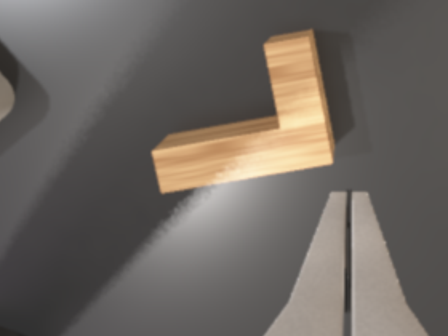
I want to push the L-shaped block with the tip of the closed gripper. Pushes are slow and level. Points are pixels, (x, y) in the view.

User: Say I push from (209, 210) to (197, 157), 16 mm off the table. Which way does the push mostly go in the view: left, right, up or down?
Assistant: up

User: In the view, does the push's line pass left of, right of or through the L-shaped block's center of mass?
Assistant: Left of it

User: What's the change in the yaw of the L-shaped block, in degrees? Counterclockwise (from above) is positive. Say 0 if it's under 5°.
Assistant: -14
